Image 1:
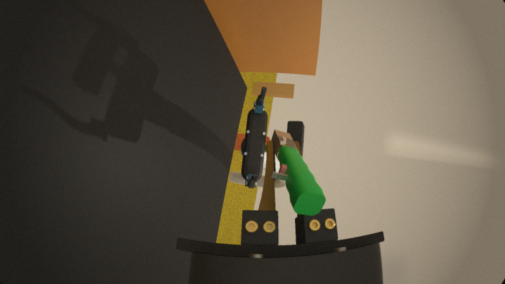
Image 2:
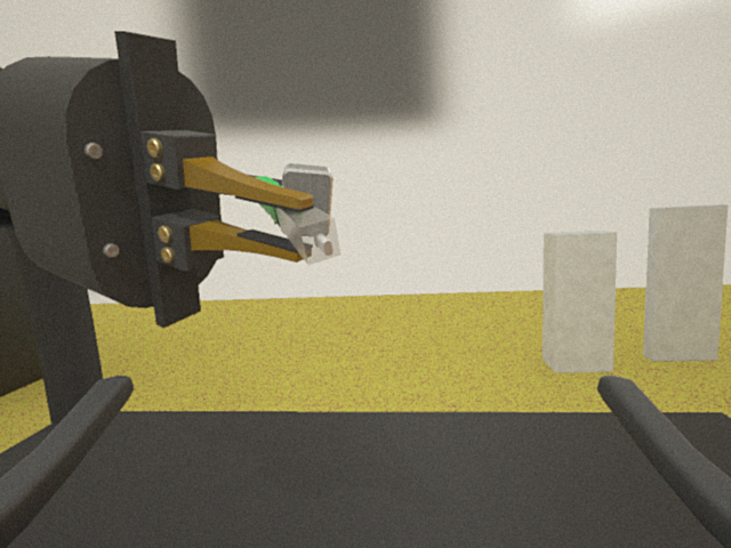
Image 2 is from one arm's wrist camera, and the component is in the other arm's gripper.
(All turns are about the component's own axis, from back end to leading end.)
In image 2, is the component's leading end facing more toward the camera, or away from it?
toward
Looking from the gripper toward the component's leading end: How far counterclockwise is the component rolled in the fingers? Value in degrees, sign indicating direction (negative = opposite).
-13
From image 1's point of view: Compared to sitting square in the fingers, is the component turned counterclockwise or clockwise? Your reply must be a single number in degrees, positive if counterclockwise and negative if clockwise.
-13
